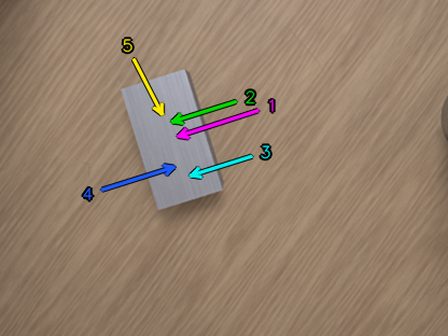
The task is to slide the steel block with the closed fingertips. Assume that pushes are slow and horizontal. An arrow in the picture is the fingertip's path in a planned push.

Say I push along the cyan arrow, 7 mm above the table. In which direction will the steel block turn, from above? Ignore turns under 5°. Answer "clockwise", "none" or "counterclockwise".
clockwise
